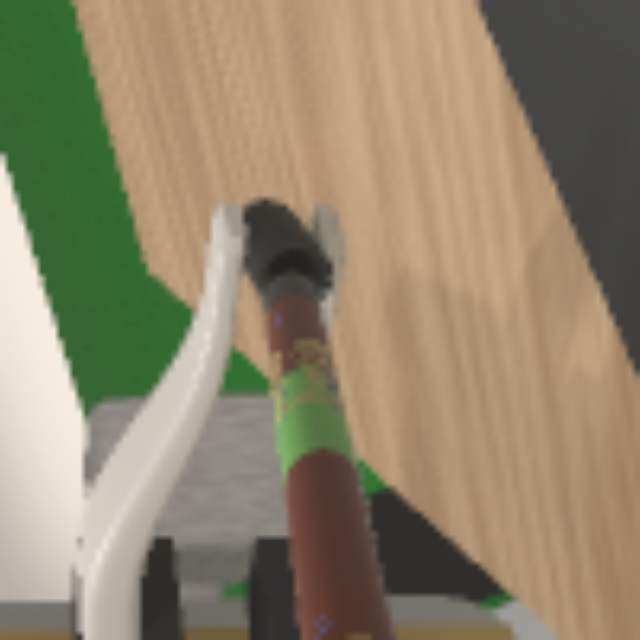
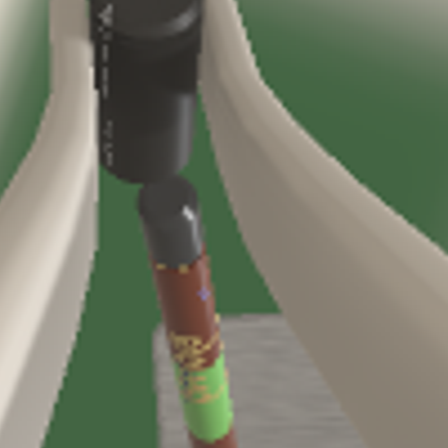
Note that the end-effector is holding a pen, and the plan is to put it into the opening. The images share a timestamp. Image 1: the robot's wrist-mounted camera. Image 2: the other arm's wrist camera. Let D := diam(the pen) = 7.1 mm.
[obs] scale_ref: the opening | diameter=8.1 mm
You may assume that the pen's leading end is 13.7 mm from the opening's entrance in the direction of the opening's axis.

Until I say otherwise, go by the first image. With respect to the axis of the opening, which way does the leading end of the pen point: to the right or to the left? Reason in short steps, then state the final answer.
Leading end at x=290, y=297
50 mm back along its center line: x=313, y=435
If it were straight, that would be at x=376, y=429
The difference has a component of 61.8 px to the left
At about 9.87 px/mm, that's 61.8 / 9.87 = 6.3 mm
Its tail end leans asin(6.3 / 50) = 7° that way, so its leading end points to the right
Answer: right
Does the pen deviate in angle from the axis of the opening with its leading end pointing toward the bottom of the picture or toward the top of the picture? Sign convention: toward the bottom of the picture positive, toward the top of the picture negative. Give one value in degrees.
0
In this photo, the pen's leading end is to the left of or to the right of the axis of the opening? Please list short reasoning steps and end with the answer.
Leading end at x=290, y=297, opening at x=295, y=278
Gap along the axis ≈ 13.7 mm
Pushed straight in, it lands at x=273, y=270
Its miss has a component of 22.1 px to the left
Scale that way ≈ 7.33 px/mm
Offset = 22.1 / 7.33 = 3.0 mm
Answer: left
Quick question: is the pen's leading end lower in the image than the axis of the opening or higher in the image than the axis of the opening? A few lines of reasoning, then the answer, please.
Leading end at x=290, y=297, opening at x=295, y=278
Gap along the axis ≈ 13.7 mm
Pushed straight in, it lands at x=273, y=270
Its miss has a component of 8.3 px toward the top of the picture
Scale that way ≈ 7.2 px/mm
Offset = 8.3 / 7.2 = 1.2 mm
Answer: higher
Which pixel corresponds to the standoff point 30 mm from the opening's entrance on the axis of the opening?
x=339, y=342
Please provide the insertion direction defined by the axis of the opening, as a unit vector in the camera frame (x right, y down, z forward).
[-0.15, -0.31, 0.94]
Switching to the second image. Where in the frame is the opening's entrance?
x=142, y=140
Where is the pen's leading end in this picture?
x=166, y=196
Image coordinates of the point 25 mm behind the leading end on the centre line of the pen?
x=185, y=297
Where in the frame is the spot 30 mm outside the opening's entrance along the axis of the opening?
x=138, y=272
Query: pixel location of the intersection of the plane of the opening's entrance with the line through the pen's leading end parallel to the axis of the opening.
x=170, y=130
